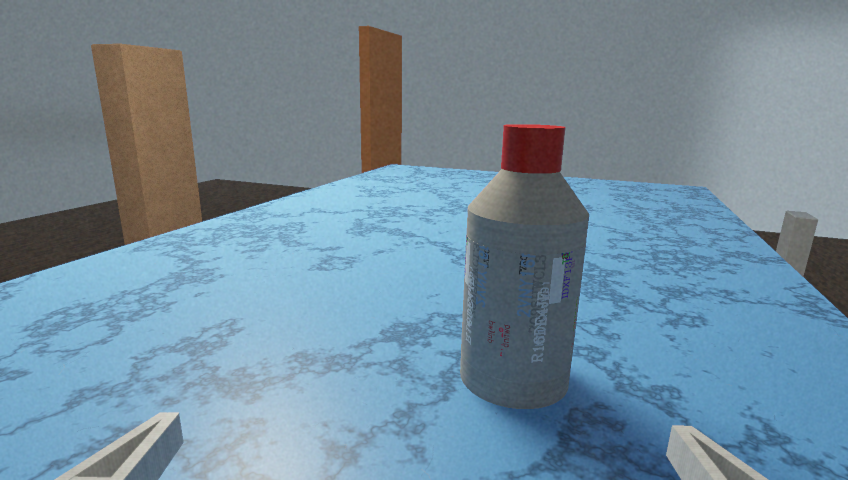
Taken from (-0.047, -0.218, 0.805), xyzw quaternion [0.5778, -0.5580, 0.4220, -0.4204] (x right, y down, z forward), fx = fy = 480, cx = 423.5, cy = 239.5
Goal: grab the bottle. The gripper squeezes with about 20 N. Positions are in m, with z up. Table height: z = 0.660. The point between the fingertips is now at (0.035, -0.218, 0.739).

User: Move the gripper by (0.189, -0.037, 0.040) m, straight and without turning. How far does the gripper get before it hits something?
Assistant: All the way

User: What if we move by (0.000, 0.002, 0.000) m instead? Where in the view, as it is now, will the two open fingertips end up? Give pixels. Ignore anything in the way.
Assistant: (170, 427) and (657, 440)

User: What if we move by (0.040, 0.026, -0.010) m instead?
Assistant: (166, 363) and (508, 371)

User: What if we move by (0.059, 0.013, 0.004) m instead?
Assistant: (234, 292) and (544, 299)

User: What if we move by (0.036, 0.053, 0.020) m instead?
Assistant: (41, 267) and (413, 276)

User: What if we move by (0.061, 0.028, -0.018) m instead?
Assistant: (198, 348) and (491, 355)
